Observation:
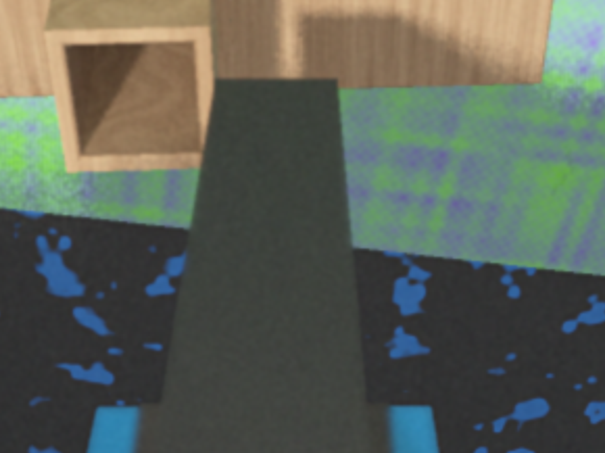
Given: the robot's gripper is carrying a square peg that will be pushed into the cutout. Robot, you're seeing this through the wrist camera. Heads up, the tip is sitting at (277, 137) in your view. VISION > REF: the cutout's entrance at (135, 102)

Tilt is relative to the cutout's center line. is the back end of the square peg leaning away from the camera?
no
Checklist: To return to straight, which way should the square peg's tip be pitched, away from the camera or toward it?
The tip should be pitched 11° toward the camera.
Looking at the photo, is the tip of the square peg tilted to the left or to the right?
To the right.
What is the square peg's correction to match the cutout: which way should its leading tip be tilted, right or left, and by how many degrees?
Left, 3 degrees
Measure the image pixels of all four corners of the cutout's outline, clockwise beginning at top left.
(63, 46), (193, 43), (201, 154), (80, 158)
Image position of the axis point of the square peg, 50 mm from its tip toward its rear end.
(269, 361)
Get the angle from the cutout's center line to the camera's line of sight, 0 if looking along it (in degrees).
31 degrees
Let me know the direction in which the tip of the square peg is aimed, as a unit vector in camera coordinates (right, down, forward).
[-0.02, -0.56, 0.83]
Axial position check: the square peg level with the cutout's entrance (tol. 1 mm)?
No
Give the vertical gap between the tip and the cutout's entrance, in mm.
8 mm
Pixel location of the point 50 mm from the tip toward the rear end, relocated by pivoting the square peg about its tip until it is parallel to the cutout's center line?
(297, 451)
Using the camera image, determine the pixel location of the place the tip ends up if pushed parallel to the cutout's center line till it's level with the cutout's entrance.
(274, 100)
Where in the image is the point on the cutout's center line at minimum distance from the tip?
(132, 139)
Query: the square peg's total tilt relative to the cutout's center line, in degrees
11 degrees
